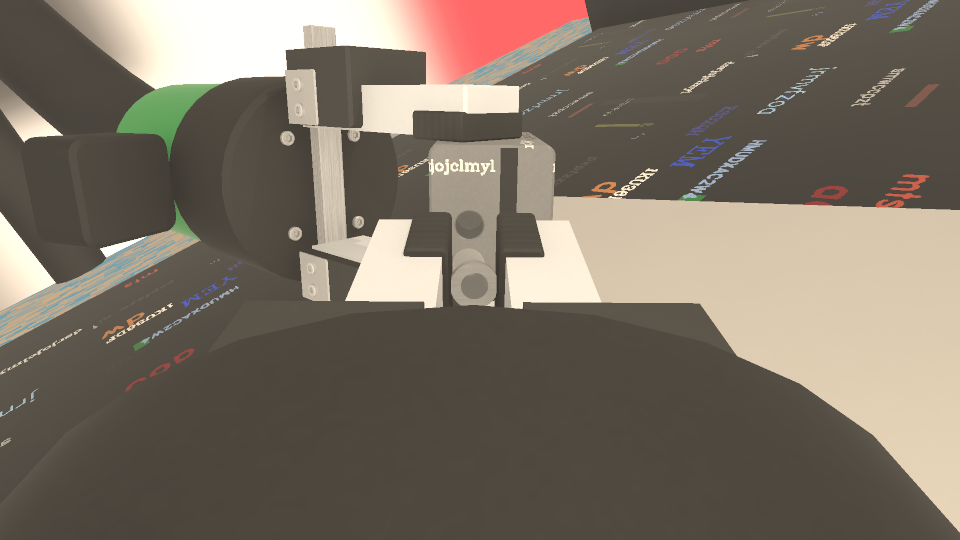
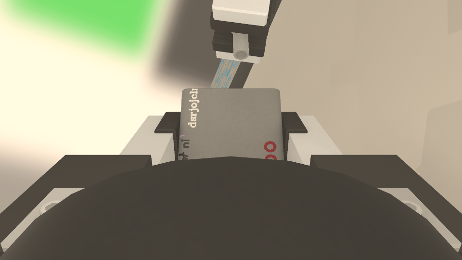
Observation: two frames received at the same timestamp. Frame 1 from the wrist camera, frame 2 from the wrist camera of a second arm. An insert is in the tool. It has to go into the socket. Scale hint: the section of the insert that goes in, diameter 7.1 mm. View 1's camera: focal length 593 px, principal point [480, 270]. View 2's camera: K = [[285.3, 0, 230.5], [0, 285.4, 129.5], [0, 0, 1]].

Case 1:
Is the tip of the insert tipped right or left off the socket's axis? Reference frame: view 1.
Left

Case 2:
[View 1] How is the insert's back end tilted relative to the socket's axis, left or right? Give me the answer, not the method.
Right

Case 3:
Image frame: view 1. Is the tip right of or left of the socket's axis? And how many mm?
0.0 mm

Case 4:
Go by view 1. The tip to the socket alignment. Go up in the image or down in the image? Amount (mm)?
Up, 4.2 mm

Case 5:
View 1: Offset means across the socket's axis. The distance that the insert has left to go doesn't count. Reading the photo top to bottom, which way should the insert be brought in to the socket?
Toward the top

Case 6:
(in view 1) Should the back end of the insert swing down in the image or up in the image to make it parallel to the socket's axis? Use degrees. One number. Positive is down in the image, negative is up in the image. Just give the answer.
1
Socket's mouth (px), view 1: [469, 225]
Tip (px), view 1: [468, 263]
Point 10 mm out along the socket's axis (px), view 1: [469, 234]
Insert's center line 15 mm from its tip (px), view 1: [473, 283]
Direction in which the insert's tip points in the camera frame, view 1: [-0.09, -0.27, 0.96]
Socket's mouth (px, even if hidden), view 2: [232, 98]
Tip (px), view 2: [241, 54]
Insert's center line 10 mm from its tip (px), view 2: [240, 37]
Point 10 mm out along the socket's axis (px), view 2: [232, 77]
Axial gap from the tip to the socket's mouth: 21.8 mm
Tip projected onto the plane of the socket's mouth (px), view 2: [241, 98]
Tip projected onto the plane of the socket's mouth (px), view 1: [469, 241]

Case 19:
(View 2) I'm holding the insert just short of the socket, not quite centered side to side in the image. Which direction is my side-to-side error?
Rightward.

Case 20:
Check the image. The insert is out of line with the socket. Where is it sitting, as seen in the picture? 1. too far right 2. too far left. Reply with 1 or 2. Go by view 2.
1
